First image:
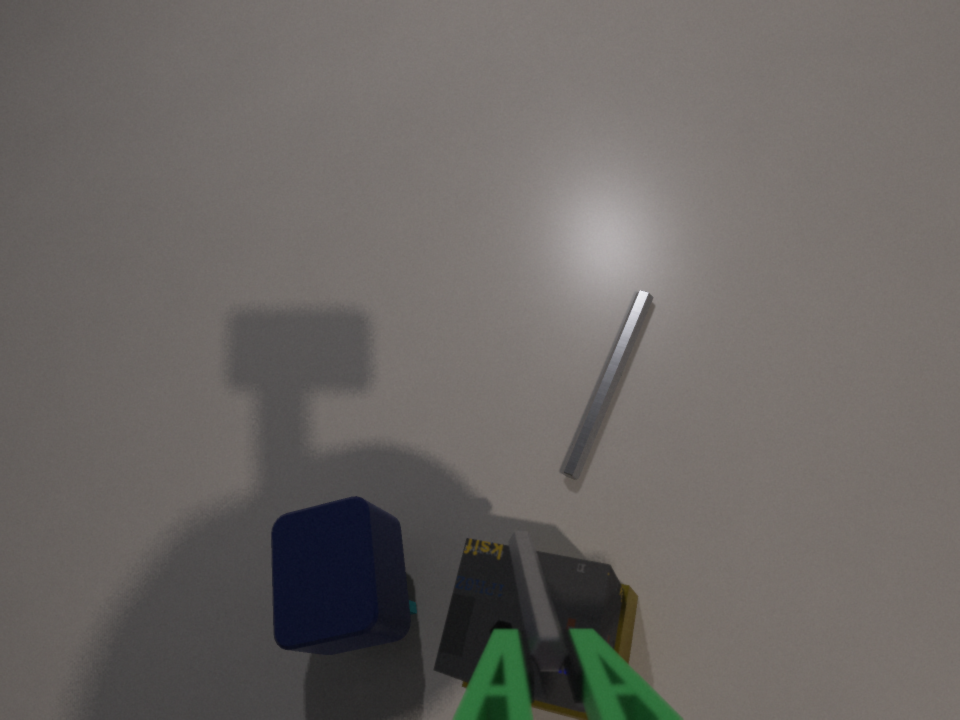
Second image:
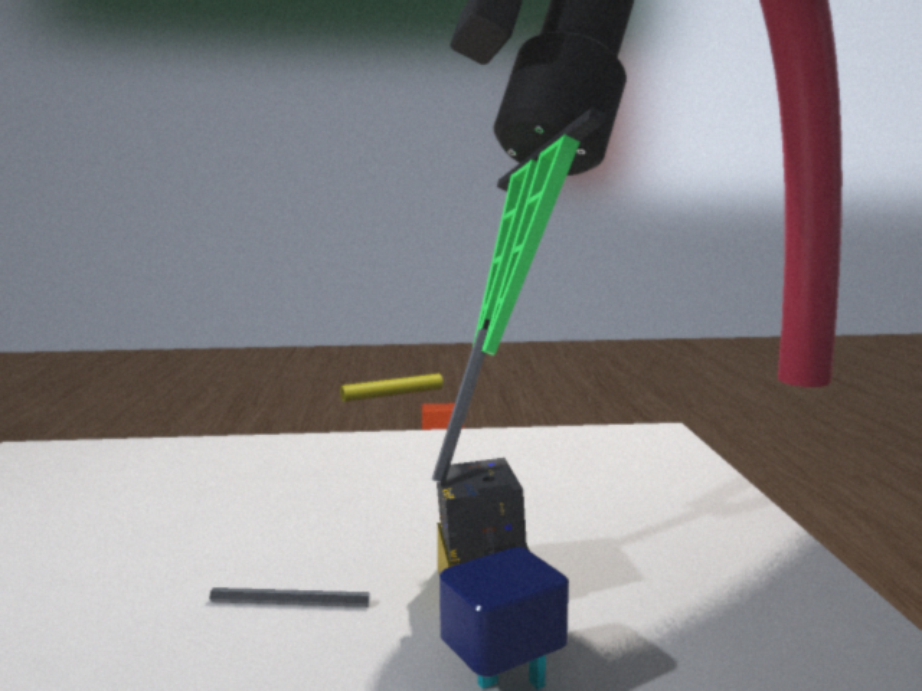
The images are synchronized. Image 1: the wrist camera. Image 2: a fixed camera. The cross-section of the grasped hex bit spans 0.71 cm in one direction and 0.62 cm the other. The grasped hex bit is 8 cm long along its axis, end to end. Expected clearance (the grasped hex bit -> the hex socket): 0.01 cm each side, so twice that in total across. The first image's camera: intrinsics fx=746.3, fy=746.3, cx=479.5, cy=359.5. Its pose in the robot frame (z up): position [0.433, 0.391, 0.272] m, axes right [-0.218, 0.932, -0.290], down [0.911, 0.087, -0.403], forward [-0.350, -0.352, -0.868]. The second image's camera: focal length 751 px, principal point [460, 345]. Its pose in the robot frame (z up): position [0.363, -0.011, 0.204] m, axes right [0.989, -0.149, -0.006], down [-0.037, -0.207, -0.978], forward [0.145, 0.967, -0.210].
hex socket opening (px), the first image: [502, 633]
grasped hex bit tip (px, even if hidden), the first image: [520, 541]
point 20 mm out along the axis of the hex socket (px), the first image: [482, 620]
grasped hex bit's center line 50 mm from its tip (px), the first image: [535, 599]
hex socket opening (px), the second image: [489, 479]
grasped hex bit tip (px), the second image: [437, 482]
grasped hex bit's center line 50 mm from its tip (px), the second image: [467, 386]
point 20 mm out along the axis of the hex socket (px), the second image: [486, 440]
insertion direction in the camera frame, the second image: [0.08, 0.97, 0.22]
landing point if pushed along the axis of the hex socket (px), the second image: [438, 485]
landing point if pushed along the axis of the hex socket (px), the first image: [522, 543]
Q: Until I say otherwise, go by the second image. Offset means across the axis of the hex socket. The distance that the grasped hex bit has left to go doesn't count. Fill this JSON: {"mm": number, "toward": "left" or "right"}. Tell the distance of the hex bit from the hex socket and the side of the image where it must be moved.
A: {"mm": 25.2, "toward": "right"}
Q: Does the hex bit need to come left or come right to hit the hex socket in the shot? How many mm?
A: Right, 25.2 mm
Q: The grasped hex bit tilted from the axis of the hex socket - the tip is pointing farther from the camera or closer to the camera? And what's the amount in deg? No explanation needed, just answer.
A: closer, 26 degrees
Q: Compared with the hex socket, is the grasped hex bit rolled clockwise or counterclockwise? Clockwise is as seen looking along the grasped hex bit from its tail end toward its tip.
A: counterclockwise
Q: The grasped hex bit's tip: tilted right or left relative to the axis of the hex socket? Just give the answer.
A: left
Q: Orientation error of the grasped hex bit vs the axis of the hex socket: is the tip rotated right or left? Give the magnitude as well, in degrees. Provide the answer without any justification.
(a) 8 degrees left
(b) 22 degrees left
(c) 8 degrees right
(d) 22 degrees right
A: b
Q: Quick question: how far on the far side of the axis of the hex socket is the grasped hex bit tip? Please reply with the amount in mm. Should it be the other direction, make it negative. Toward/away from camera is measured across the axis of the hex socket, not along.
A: -3.0
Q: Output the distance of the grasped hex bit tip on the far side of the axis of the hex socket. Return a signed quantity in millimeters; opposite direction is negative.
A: -3.0
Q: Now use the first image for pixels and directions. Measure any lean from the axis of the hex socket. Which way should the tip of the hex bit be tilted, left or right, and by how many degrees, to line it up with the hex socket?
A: Right, 14 degrees
